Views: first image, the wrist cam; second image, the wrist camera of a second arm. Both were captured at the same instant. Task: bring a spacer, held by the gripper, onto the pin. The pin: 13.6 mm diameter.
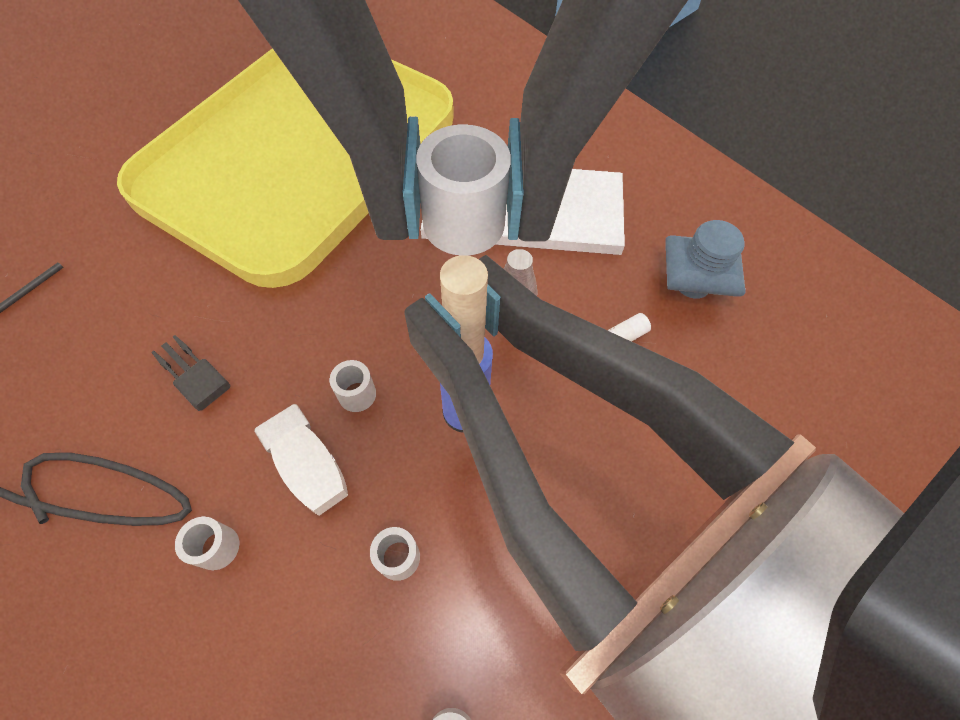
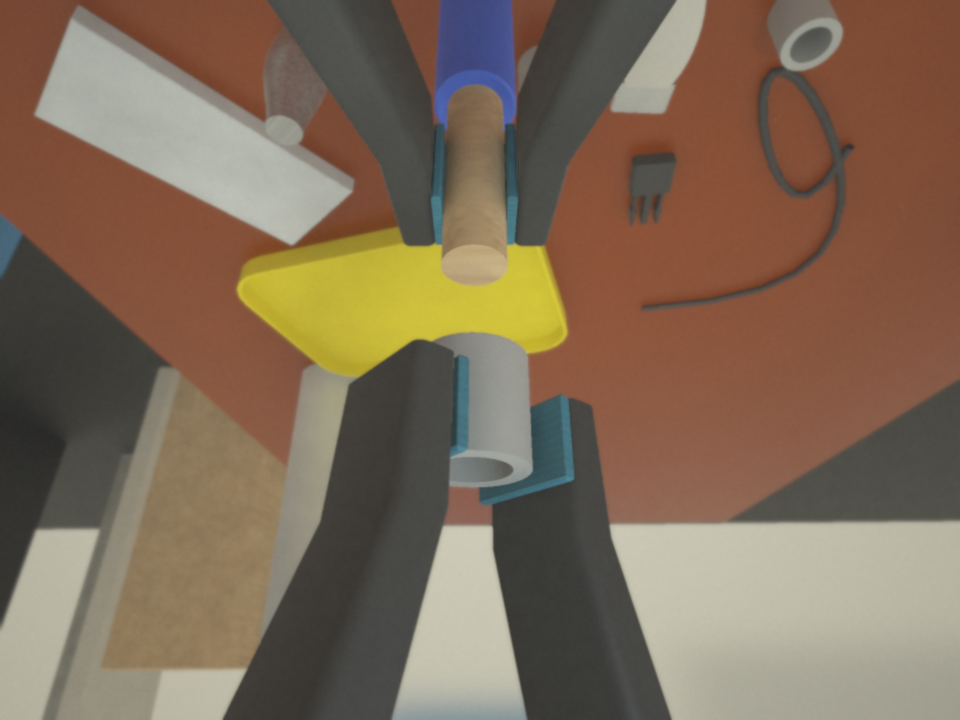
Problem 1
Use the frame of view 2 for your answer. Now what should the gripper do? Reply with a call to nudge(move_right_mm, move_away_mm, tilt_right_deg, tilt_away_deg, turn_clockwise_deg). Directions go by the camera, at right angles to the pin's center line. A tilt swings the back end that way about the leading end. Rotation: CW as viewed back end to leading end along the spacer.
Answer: nudge(0.1, 0.1, 0, 0, 0)
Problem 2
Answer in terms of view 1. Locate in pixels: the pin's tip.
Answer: (463, 274)
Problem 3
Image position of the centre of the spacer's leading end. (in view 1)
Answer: (464, 223)
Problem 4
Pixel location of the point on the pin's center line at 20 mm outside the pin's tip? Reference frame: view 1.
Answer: (463, 227)
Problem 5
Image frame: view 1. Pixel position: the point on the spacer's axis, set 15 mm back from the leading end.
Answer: (463, 178)
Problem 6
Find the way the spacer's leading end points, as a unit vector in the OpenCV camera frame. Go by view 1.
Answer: [-0.02, 0.45, 0.89]
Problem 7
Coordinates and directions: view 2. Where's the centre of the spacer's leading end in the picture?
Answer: (473, 359)
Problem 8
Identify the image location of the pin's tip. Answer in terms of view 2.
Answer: (474, 266)
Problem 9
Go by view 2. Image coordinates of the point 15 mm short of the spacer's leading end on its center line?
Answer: (472, 435)
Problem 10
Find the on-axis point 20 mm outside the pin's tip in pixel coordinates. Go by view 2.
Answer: (473, 351)
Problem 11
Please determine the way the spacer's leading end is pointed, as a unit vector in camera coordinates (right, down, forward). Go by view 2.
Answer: [0.00, -0.88, 0.48]
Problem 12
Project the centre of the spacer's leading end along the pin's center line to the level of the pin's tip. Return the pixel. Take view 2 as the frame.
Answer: (473, 265)
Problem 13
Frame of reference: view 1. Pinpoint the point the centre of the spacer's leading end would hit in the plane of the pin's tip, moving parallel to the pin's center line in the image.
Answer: (464, 274)
